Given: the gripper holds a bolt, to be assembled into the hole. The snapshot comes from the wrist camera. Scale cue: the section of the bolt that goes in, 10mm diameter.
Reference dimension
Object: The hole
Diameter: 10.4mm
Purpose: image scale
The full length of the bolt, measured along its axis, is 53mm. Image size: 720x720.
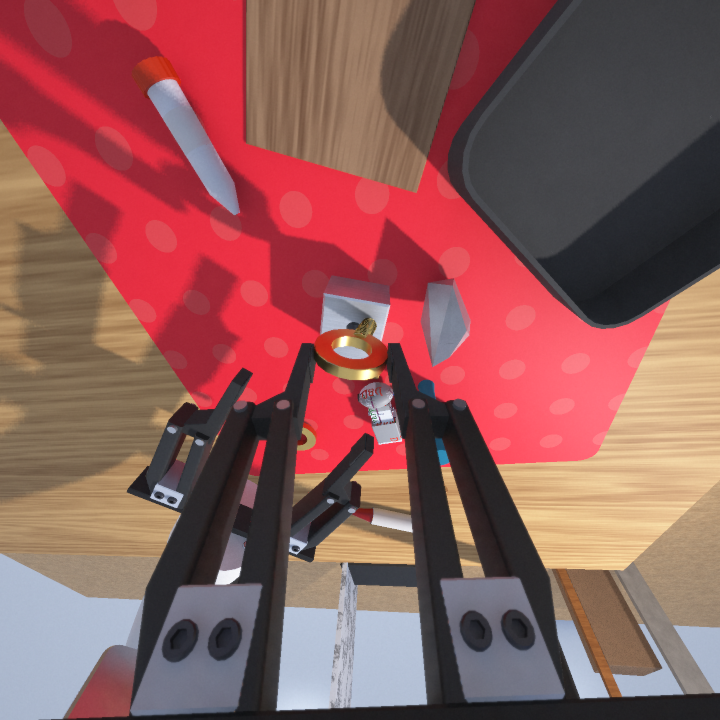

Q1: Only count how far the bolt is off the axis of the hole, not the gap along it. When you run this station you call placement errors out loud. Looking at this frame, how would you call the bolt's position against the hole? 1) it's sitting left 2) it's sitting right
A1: 2
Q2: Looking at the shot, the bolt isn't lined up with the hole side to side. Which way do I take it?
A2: Left
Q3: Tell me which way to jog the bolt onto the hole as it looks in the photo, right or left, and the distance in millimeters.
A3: Left, 8.9 millimeters
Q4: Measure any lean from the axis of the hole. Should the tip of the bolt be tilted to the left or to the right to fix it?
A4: The tip should be tilted to the left.
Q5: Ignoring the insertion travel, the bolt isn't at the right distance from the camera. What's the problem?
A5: It's too close to the camera.
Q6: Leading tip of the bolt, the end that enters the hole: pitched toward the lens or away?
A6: Away
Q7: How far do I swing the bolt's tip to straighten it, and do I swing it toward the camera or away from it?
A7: 2°, toward the camera
